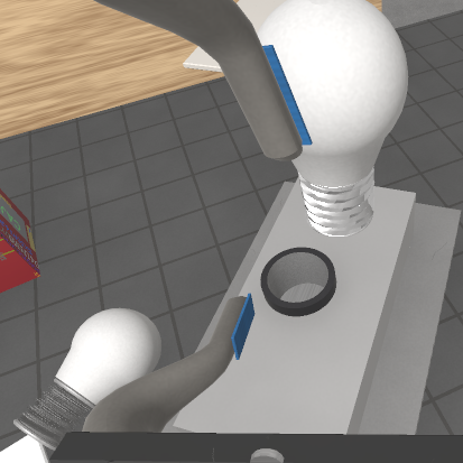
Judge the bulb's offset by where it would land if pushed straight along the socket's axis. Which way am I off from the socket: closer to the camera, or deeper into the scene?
Closer to the camera.
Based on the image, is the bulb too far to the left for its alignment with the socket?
No
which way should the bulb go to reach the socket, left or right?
left
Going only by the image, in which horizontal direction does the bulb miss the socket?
Rightward
